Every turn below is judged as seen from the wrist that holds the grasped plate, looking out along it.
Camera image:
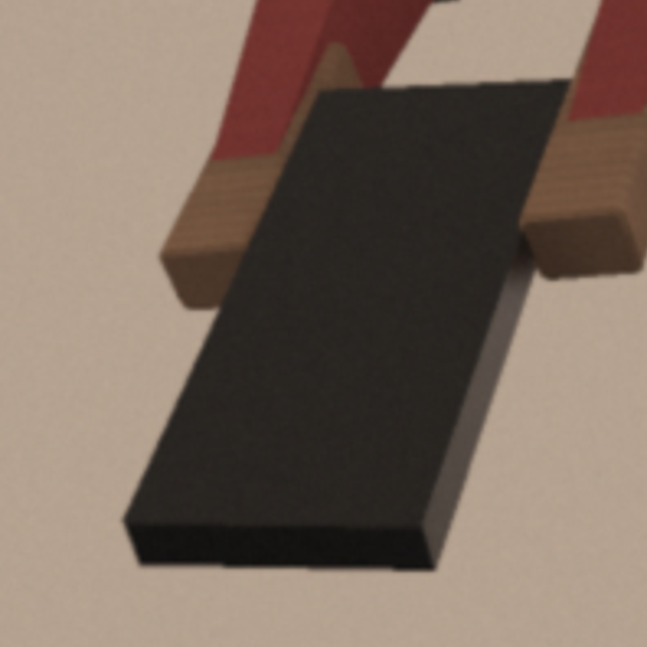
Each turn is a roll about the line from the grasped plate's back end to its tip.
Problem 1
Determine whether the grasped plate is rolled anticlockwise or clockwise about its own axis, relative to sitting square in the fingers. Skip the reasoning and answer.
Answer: anticlockwise
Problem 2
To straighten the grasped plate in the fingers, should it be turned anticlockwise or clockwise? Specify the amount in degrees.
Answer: clockwise, 6 degrees
